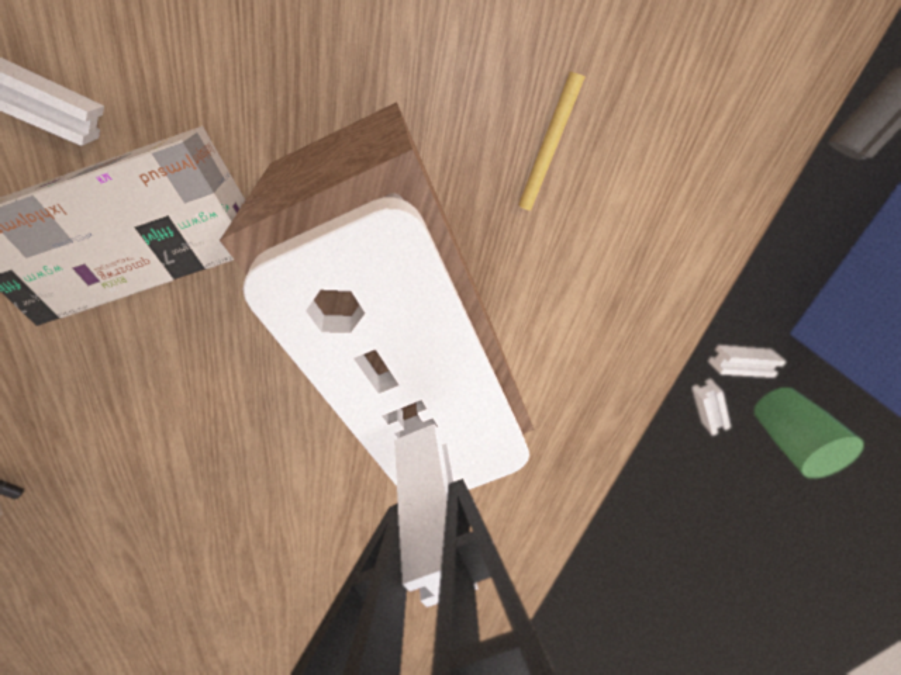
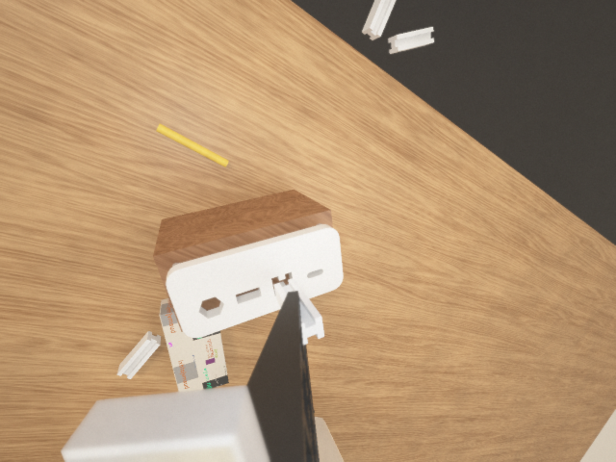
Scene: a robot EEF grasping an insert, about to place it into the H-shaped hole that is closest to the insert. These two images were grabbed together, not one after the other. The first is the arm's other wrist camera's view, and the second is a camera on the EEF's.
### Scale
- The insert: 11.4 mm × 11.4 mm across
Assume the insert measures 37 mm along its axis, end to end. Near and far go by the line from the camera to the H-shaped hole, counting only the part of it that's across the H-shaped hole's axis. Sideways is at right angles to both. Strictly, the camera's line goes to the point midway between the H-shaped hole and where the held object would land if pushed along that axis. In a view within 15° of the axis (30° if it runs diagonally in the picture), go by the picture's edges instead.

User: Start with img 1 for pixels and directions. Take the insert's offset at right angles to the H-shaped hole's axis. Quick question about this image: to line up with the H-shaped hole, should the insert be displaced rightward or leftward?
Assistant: It should be displaced leftward.
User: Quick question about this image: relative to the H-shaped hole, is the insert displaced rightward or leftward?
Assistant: It's displaced rightward.
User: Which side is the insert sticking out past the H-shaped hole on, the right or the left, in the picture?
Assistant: right
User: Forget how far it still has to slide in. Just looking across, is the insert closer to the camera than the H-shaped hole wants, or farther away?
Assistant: closer
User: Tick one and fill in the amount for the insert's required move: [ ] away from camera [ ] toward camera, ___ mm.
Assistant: Away from camera, 3.1 mm
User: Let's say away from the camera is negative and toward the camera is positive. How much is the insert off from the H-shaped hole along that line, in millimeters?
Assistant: +3.1 mm
